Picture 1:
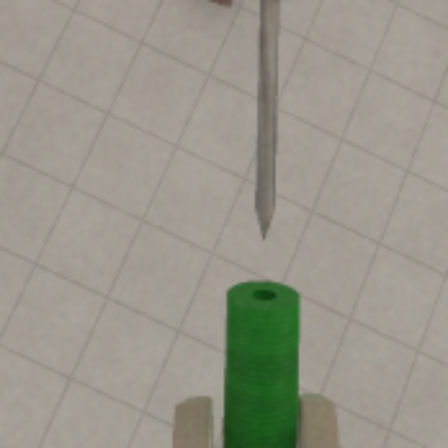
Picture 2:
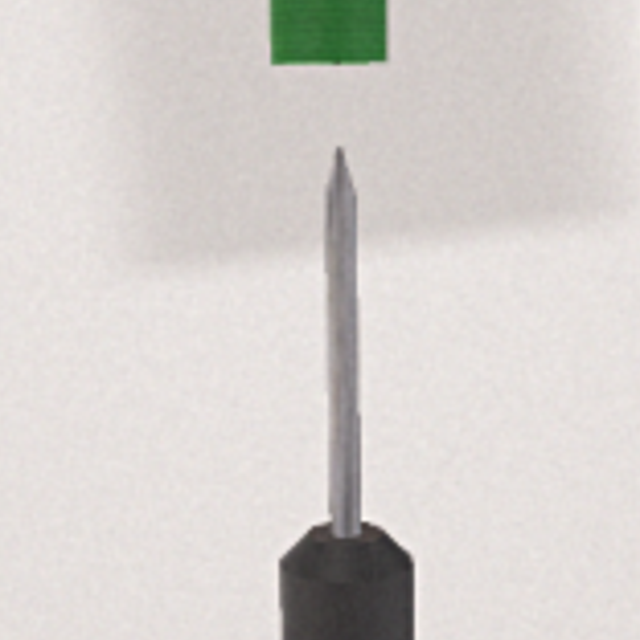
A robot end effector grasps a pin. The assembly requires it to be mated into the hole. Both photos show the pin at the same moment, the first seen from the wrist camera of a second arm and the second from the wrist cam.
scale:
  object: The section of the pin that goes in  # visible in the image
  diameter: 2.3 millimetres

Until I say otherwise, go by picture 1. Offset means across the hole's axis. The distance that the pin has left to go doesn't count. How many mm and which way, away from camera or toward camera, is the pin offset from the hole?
1 mm away from the camera.

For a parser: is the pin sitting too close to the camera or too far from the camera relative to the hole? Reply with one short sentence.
It is too far from the camera.

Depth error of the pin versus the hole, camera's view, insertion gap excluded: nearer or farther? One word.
farther
